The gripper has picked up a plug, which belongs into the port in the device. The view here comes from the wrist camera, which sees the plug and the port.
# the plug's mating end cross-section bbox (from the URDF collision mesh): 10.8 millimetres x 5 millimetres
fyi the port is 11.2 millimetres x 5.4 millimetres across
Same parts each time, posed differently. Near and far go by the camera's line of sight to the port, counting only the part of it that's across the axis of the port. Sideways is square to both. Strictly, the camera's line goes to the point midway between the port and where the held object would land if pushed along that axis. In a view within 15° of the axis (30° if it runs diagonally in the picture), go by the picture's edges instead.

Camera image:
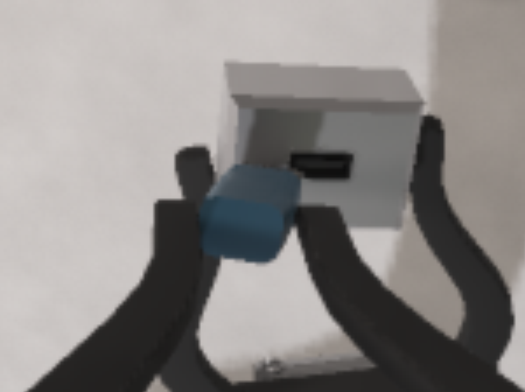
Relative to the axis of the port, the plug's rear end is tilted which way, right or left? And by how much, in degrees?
10.8° left

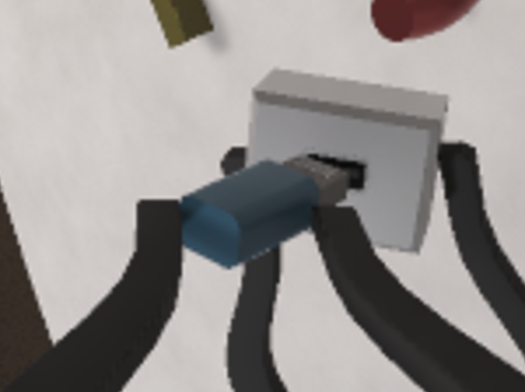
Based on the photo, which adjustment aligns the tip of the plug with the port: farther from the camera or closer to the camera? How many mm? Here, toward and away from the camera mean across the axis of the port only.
2.5 mm farther
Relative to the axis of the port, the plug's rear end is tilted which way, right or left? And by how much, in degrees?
21.3° left

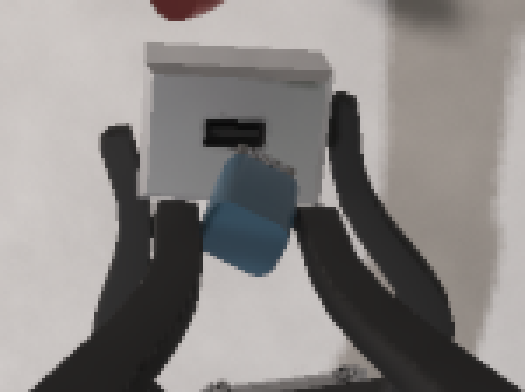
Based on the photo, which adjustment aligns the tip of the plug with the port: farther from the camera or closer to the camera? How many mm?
3.5 mm closer
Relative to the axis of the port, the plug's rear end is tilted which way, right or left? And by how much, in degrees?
11.4° left

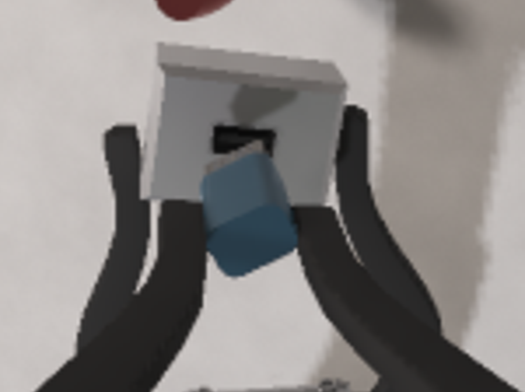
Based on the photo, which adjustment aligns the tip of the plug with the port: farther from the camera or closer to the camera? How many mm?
1.3 mm closer
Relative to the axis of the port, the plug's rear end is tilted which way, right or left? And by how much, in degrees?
0.8° left

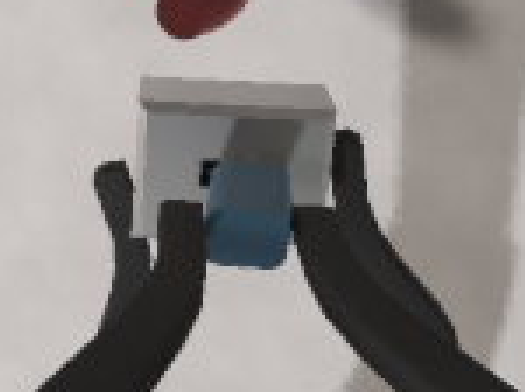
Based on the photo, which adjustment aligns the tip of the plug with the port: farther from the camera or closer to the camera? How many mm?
1.0 mm farther
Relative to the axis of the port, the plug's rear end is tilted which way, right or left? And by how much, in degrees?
5.5° left

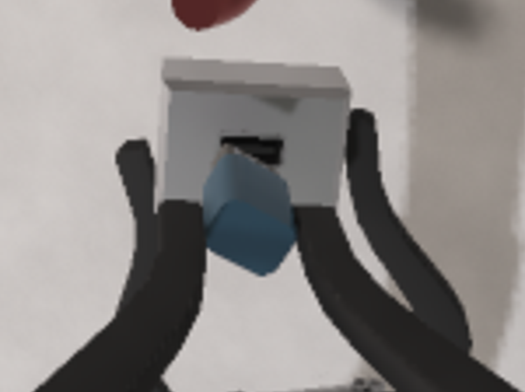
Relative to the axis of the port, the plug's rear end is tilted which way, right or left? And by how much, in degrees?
1.7° left

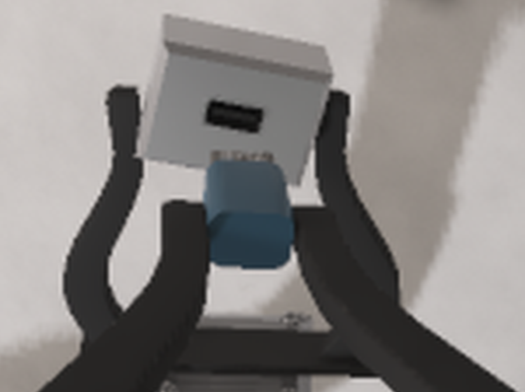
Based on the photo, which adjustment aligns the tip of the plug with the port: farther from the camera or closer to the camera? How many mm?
2.7 mm farther

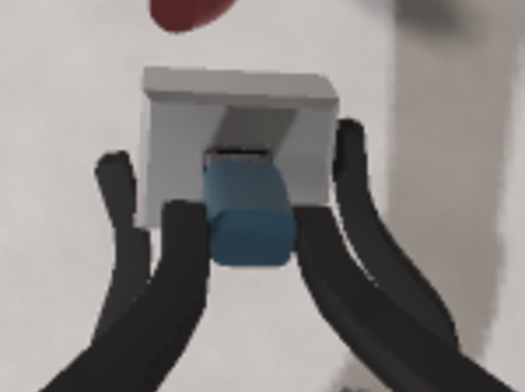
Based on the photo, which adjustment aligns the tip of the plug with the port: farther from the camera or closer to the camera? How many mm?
0.0 mm
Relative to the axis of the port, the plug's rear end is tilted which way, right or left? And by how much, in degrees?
0.0°
